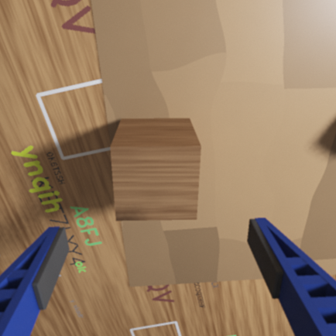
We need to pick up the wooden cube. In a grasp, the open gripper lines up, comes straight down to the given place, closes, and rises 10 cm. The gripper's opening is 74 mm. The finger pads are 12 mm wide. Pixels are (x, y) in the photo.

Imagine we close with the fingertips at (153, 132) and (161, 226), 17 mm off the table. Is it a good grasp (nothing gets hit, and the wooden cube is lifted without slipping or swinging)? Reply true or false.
false
